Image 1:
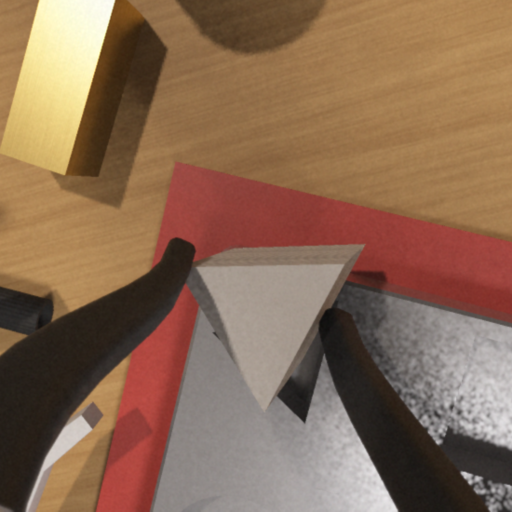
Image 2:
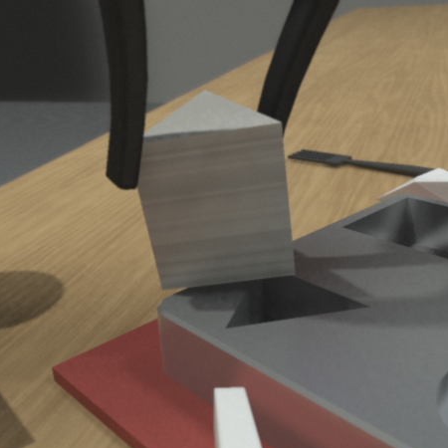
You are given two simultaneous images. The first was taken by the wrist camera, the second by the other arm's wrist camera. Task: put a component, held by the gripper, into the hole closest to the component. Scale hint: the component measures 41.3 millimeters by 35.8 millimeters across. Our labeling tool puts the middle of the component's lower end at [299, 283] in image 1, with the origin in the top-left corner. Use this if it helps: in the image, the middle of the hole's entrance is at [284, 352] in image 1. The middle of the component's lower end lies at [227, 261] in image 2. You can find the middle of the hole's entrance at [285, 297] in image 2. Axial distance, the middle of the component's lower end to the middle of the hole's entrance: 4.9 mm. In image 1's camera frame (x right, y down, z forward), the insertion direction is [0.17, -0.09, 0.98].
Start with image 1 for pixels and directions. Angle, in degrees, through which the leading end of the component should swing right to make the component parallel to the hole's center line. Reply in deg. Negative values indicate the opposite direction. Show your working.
Leading end at [299, 283]
30 mm back along its center line: [277, 301]
If it were straight, that would be at [297, 301]
The difference has a component of 20.4 px left
At about 3.77 px/mm, that's 20.4 / 3.77 = 5.4 mm
Its back end leans asin(5.4 / 30) = 10° that way, so its leading end points right
=> -10
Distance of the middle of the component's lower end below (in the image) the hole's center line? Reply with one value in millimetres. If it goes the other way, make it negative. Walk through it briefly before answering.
Leading end at [299, 283], hole at [284, 352]
Gap along the axis ≈ 4.9 mm
Pushed straight in, it lands at [299, 281]
Its miss has a component of 71.7 px up in the image
Scale that way ≈ 3.02 px/mm
Offset = 71.7 / 3.02 = 23.7 mm
=> -23.7
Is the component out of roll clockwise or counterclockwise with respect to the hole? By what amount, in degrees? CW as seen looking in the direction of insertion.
Clockwise, 13°
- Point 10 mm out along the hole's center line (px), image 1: [283, 361]
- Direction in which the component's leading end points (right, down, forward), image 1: [0.34, -0.09, 0.94]
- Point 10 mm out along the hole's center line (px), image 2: [285, 267]
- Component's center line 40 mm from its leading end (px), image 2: [208, 146]
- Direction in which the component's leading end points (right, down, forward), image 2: [0.17, 0.81, 0.56]
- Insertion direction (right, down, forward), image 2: [0.07, 0.90, 0.43]
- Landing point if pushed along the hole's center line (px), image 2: [228, 274]
